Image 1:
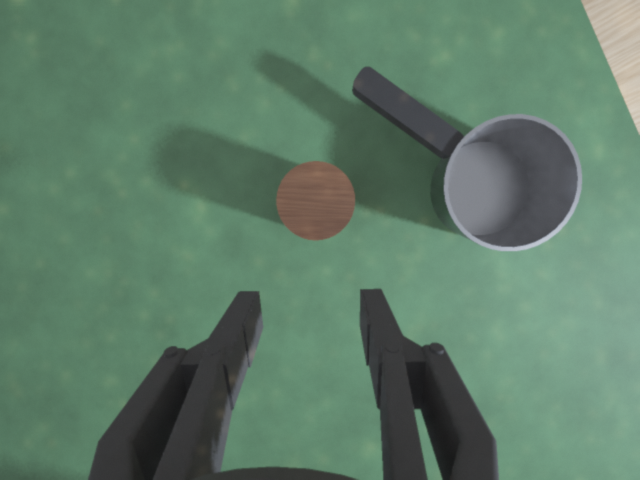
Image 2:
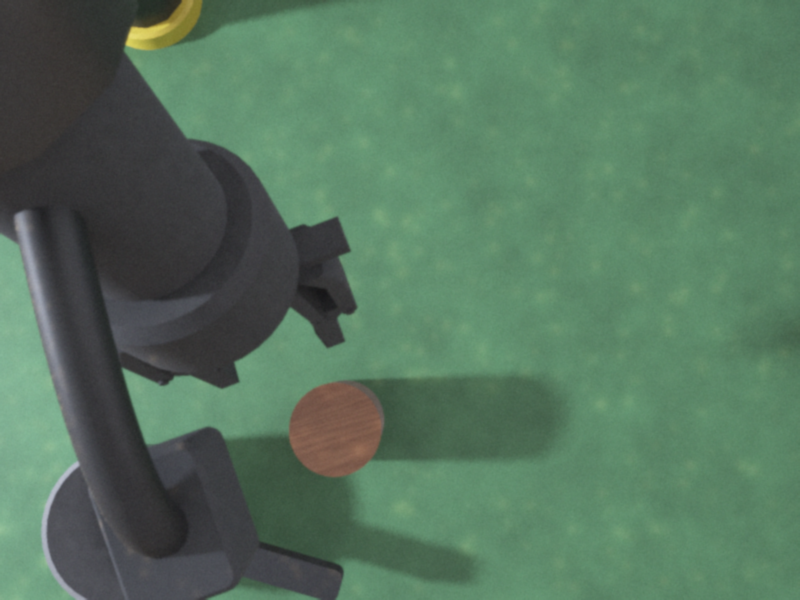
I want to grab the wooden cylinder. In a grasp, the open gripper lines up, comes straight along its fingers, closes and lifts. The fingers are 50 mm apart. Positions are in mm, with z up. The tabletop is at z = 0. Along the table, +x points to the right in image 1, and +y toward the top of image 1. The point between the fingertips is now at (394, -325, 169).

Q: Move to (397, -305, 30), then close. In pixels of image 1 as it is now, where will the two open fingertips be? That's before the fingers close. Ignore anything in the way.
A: (296, 243) and (347, 242)

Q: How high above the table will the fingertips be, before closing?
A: 30 mm

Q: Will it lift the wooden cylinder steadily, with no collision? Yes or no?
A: No

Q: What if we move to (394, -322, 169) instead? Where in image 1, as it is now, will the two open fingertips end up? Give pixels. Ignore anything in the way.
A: (261, 303) and (359, 301)

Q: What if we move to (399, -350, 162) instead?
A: (273, 351) and (366, 350)

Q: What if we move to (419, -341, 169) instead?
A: (309, 340) and (407, 338)

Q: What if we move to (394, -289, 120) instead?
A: (277, 232) and (352, 230)

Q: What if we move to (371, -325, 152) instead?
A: (226, 299) and (314, 298)

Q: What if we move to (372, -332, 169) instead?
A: (219, 321) and (316, 320)

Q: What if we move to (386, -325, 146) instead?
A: (256, 297) and (341, 295)
